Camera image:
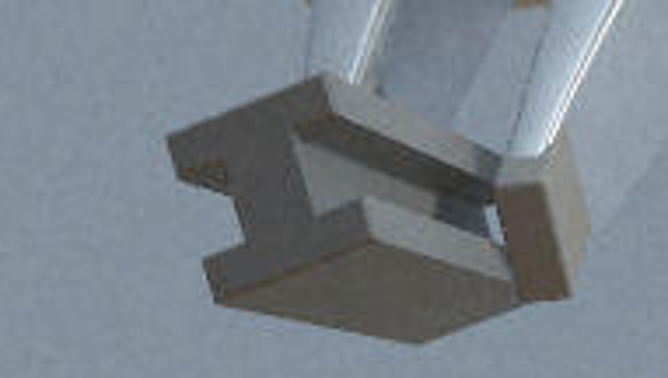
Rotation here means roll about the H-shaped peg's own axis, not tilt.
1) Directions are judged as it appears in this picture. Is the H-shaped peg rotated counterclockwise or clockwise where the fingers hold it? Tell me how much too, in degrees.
counterclockwise, 15°
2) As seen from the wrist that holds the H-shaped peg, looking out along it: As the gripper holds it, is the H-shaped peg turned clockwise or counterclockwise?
clockwise
